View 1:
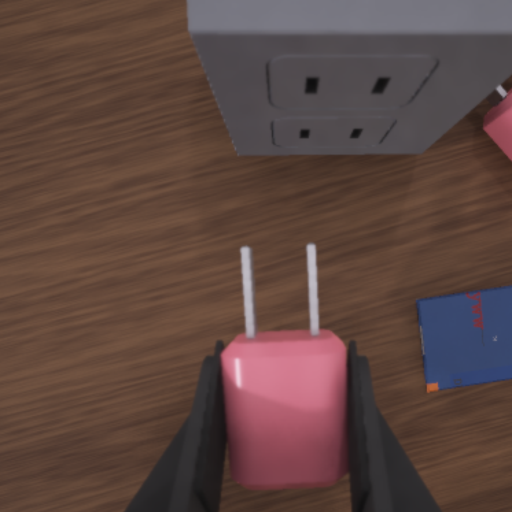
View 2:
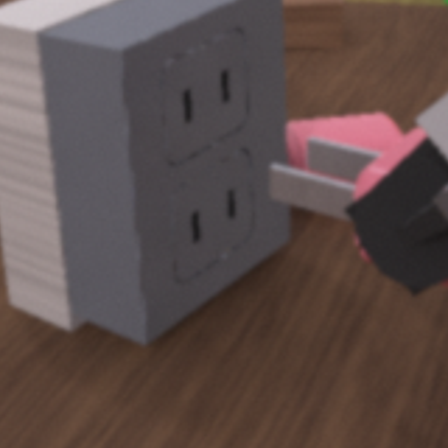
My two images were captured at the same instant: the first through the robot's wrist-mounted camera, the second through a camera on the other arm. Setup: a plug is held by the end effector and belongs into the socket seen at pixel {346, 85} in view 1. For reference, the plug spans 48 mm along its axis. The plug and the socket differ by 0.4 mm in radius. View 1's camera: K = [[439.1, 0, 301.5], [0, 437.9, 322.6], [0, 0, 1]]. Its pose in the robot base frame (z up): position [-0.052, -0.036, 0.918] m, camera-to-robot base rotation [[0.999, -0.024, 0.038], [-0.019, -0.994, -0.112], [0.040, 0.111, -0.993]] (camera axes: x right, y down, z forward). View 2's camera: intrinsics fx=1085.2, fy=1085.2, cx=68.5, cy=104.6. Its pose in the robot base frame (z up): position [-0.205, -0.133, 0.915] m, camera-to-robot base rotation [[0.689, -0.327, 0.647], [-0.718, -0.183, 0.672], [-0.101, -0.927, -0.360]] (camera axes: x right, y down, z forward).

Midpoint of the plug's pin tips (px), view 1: (278, 245)
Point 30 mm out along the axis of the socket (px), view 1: (347, 250)
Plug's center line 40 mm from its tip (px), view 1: (288, 437)
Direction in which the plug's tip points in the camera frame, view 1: [-0.05, -0.99, -0.13]
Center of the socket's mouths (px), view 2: (206, 96)
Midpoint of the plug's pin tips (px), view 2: (289, 166)
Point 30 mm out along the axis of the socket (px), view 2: (335, 124)
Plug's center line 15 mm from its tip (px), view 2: (365, 186)
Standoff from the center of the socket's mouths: 28.5 mm
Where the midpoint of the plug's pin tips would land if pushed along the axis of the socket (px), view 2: (168, 134)
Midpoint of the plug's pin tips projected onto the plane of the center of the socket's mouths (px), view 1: (275, 94)
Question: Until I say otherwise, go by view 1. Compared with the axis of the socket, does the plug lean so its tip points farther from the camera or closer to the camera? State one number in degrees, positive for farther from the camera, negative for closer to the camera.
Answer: -1
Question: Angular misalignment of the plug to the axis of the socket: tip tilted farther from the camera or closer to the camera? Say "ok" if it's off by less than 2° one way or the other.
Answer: ok
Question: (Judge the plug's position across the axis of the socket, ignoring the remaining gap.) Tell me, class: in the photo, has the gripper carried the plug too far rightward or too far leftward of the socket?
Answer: It has carried it too far leftward.
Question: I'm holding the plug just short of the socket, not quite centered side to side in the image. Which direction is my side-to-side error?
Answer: Leftward.
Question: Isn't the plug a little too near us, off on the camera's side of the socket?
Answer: No
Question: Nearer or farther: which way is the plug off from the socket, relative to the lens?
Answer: Farther
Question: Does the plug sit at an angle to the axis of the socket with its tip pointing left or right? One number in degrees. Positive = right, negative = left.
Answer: -2
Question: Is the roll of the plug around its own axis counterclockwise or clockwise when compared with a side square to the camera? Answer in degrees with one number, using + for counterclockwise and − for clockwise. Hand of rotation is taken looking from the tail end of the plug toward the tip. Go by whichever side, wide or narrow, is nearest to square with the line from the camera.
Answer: +3
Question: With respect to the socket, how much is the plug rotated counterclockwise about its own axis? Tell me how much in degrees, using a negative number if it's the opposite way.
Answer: +2
